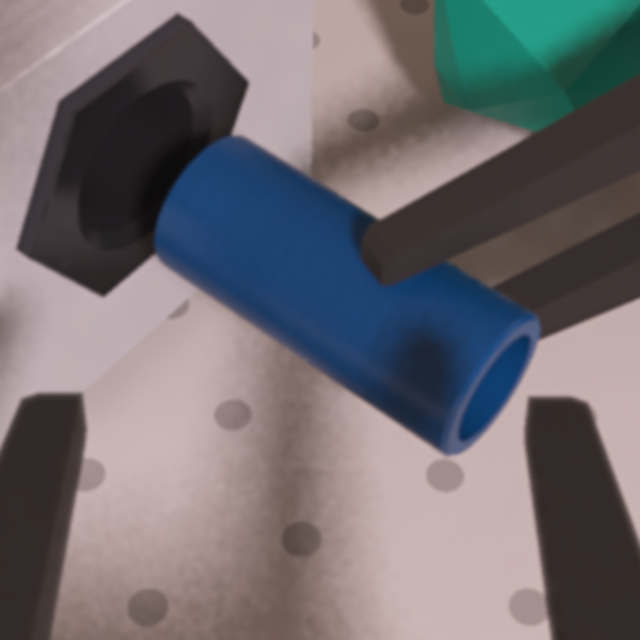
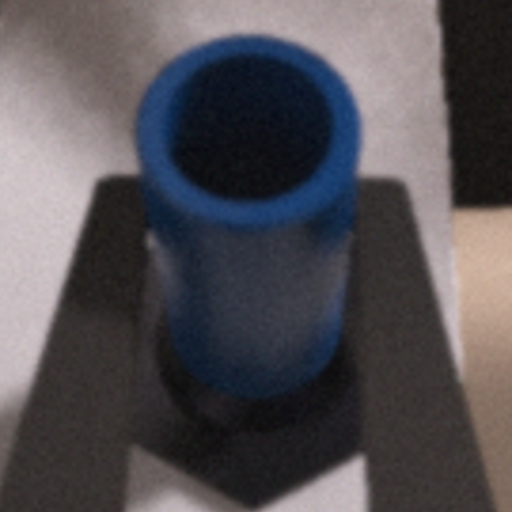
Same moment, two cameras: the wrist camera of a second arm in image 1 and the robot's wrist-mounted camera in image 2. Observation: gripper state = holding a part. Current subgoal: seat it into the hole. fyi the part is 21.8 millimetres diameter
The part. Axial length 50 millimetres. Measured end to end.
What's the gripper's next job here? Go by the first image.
It's lined up and straight, so push it straight in.
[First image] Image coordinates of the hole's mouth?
(147, 166)
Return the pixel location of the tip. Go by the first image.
(207, 202)
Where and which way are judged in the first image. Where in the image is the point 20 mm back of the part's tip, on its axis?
(317, 273)
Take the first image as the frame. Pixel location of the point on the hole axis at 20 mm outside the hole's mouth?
(252, 234)
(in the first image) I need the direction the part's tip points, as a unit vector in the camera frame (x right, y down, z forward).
[-0.78, -0.49, 0.38]
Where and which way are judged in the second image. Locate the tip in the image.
(254, 317)
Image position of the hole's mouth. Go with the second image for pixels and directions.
(257, 344)
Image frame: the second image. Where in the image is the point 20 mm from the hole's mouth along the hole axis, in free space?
(256, 287)
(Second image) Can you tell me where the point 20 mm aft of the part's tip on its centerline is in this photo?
(252, 253)
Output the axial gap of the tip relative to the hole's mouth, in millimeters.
11.2
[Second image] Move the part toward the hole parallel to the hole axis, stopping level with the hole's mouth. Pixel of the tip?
(255, 347)
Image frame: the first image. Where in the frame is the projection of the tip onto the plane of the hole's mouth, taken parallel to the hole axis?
(150, 165)
